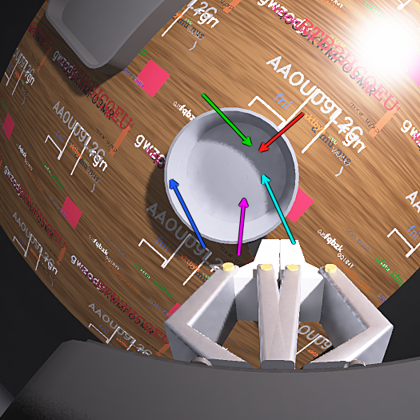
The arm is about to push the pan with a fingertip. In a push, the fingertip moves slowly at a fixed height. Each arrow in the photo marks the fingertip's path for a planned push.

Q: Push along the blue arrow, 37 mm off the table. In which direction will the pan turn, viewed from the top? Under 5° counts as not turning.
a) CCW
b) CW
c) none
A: b
